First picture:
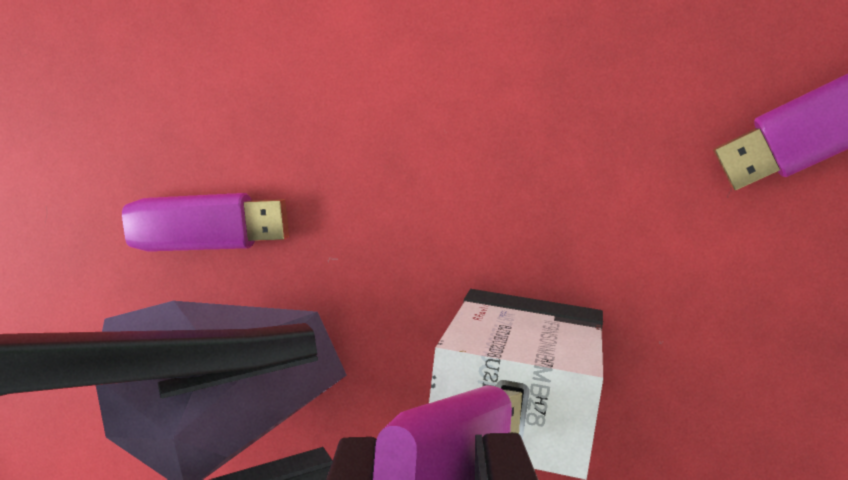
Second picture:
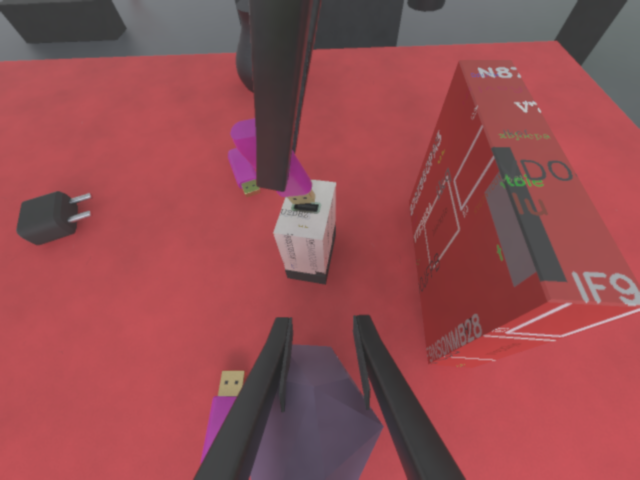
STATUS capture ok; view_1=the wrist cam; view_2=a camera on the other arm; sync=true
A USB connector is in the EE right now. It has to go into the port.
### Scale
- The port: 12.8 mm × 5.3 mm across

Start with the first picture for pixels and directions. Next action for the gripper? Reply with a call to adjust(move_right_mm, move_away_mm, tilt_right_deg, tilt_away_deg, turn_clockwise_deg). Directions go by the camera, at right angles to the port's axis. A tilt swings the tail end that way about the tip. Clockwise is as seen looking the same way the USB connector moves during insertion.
adjust(-0.6, 0.9, 17, 10, 6)
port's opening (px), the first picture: (509, 412)
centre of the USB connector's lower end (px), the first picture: (510, 418)
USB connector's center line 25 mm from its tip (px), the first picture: (465, 438)
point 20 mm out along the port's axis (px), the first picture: (498, 453)
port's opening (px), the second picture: (306, 206)
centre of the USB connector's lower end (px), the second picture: (304, 199)
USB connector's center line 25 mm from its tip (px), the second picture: (283, 173)
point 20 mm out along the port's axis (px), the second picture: (302, 178)
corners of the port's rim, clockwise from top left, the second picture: (295, 201), (319, 204), (317, 212), (292, 209)
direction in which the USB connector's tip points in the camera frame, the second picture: [0.29, 0.31, 0.91]
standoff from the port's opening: 0.0047 m
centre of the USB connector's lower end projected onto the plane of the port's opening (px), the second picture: (304, 205)
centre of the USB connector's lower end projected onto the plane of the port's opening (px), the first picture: (512, 409)
